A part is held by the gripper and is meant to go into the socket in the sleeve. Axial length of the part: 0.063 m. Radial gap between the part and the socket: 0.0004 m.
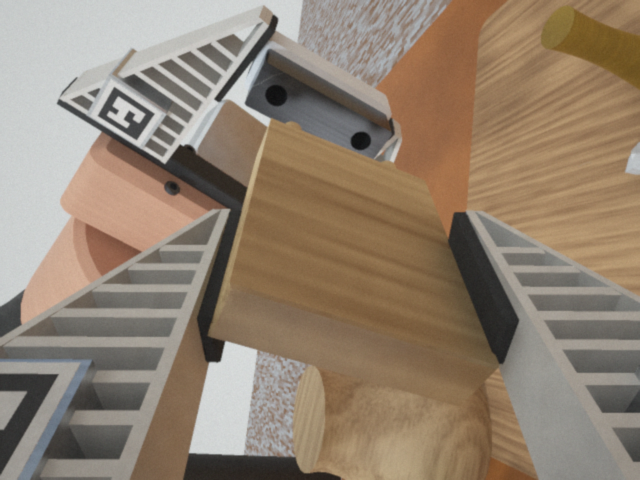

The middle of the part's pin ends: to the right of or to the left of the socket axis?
right
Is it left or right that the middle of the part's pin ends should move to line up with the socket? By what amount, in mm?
4.7 mm left
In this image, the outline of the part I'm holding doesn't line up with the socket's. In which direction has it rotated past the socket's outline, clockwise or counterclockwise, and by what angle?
Counterclockwise, 7°.
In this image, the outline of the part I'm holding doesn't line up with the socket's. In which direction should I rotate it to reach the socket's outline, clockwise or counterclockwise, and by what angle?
Clockwise, 7°.
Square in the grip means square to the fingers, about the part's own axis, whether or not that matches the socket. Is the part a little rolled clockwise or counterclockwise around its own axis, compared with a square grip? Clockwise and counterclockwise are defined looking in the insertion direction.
clockwise
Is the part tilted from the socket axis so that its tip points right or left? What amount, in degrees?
0°
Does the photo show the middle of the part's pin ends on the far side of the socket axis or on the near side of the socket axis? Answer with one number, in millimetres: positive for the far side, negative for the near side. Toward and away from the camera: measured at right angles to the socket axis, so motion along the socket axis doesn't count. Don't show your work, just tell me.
3.0
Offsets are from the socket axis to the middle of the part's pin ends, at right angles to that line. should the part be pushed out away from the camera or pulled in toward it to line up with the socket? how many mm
pulled in toward the camera, 3.0 mm
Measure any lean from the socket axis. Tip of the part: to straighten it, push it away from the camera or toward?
Toward
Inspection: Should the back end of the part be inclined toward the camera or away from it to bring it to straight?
The back end should be inclined 4° away from the camera.
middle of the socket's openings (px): (320, 119)
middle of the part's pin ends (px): (340, 149)
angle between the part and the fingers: 0°
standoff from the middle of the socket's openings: 11.5 mm
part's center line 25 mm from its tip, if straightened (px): (345, 210)
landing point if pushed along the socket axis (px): (338, 128)
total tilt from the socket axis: 4°
